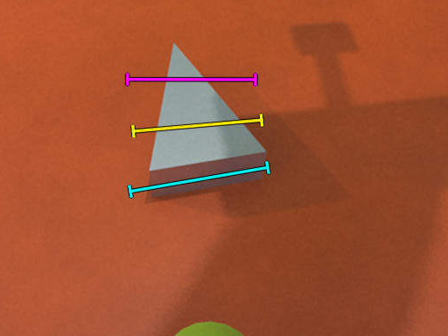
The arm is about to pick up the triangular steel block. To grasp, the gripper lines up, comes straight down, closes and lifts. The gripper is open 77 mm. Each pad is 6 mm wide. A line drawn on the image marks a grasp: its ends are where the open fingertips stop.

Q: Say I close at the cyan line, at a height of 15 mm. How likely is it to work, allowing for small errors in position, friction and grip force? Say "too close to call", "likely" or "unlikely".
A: unlikely
